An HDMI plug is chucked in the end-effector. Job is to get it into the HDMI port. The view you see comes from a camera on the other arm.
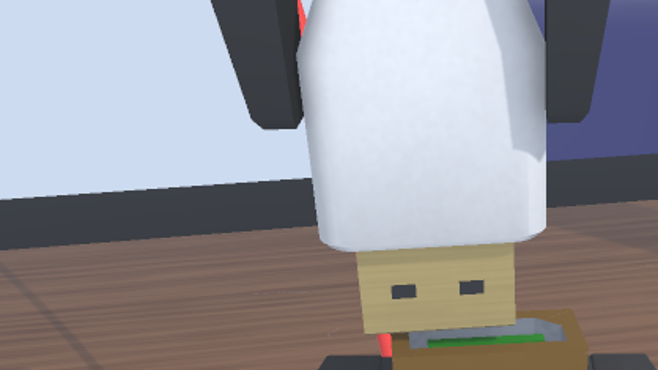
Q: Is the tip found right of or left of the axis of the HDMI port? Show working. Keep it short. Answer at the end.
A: Tip at [439, 320], HDMI port at [486, 332]
Gap along the axis ≈ 1.3 mm
Pushed straight in, it lands at [440, 332]
Its miss has a component of 46.3 px left
Scale that way ≈ 10.49 px/mm
Offset = 46.3 / 10.49 = 4.4 mm
Answer: left
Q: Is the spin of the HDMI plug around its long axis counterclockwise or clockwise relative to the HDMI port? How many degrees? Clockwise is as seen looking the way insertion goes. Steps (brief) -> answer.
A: Across its tip, its midline runs from [365, 325] to [513, 315]
Matched to the HDMI port, that would run from [365, 326] to [513, 315]
So it's rolled about 2° clockwise
Answer: 2 degrees clockwise
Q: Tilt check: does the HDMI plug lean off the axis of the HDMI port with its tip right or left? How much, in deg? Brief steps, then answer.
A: Tip at [439, 320]
20 mm back along its center line: [425, 108]
If it were straight, that would be at [432, 106]
The difference has a component of 6.9 px left
At about 11.85 px/mm, that's 6.9 / 11.85 = 0.6 mm
Its back end leans asin(0.6 / 20) = 2° that way, so its tip points right
Answer: 2 degrees right
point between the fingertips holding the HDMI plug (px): [423, 116]
